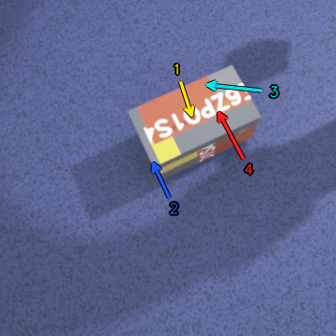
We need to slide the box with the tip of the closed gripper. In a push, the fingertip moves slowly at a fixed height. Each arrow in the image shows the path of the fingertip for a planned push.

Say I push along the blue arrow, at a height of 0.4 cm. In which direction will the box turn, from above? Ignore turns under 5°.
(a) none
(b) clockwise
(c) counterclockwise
b
